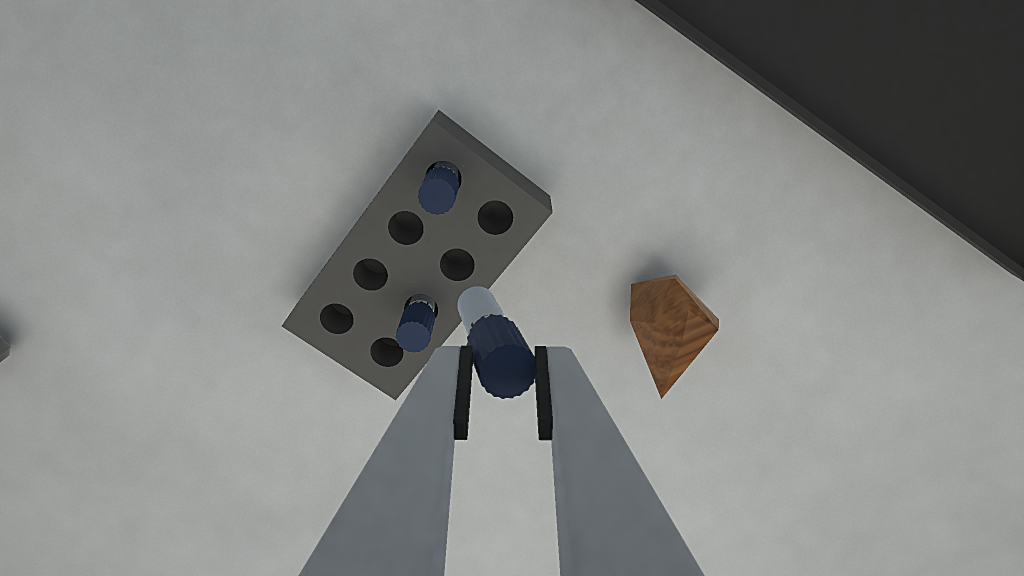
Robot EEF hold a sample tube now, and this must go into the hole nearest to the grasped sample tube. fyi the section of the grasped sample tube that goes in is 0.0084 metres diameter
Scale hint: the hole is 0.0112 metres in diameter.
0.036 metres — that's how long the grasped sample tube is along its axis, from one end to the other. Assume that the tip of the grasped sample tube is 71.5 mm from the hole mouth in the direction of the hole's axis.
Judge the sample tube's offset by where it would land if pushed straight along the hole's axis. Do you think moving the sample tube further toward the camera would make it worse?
Yes
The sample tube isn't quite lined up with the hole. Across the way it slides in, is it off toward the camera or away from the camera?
toward
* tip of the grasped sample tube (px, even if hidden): (475, 303)
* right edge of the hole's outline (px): (513, 219)
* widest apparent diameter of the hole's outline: 36 px
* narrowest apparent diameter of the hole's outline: 34 px
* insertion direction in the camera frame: [0.01, -0.38, 0.92]
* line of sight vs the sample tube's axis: 22°
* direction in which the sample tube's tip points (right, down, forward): [-0.21, -0.32, 0.93]
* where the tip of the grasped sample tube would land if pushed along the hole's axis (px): (488, 209)
